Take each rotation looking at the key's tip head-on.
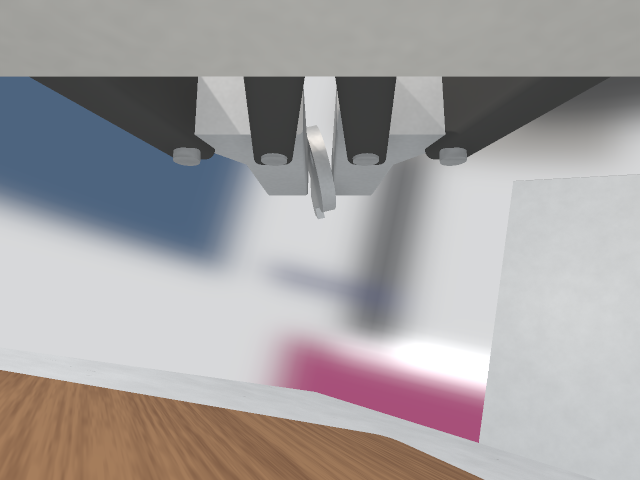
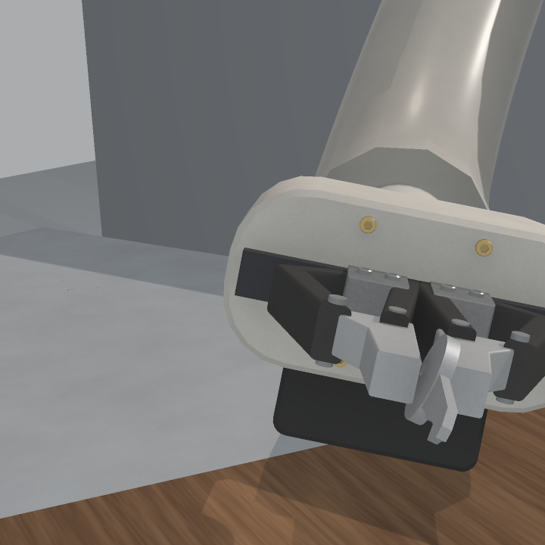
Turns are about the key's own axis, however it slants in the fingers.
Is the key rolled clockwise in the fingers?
yes
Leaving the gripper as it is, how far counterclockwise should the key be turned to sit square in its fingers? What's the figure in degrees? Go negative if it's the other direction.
14.6
